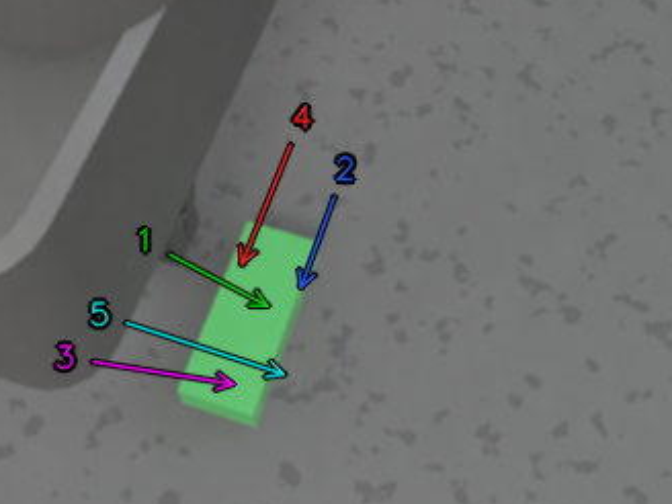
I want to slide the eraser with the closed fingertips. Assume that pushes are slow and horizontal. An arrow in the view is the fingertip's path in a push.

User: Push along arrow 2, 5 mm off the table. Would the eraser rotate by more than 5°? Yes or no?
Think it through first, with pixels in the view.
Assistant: The push goes from [334, 196] to [301, 287].
In the view, it goes mostly down.
The center of mass is at [251, 320].
The push's line passes right of the center of mass.
Pushing down, right of the center of mass, turns it clockwise.
Answer: Yes
